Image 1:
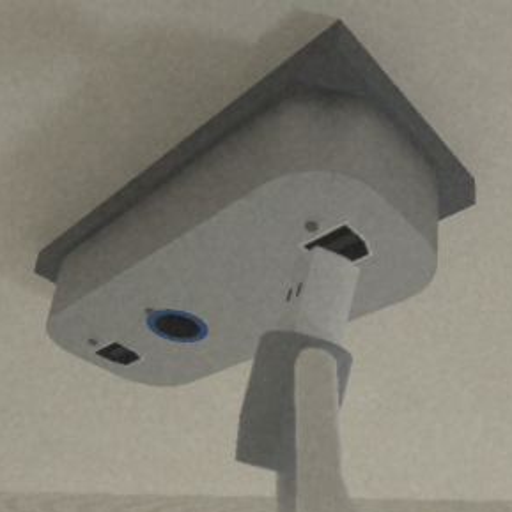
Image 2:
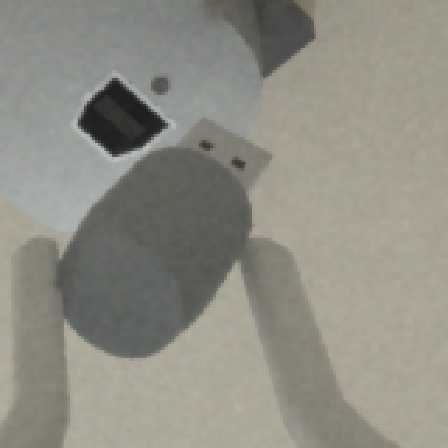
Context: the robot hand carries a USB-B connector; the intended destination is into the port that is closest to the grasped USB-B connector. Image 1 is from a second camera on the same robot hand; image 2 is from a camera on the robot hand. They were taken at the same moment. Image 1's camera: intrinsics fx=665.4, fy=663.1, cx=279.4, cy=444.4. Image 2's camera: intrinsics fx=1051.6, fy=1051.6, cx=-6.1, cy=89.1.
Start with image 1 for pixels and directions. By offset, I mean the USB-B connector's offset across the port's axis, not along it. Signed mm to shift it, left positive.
-1.4 mm

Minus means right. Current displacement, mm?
1.4 mm

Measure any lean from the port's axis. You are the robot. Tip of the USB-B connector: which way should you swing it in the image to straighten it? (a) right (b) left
b

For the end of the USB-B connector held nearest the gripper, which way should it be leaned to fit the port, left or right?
right

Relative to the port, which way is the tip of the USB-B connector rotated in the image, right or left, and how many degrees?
Right, 9 degrees

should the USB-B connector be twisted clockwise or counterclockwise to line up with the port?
clockwise

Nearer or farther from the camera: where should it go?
farther

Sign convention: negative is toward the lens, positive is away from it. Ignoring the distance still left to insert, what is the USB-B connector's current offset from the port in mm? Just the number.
-12.0

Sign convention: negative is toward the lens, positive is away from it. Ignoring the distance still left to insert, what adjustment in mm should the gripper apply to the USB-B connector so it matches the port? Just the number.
12.0

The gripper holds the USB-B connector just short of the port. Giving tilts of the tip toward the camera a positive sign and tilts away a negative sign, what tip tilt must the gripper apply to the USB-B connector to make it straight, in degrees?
-16°

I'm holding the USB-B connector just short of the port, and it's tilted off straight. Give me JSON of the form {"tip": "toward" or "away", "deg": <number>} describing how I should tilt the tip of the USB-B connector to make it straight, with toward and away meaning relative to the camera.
{"tip": "away", "deg": 16}

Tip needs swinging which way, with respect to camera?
Away from the camera.
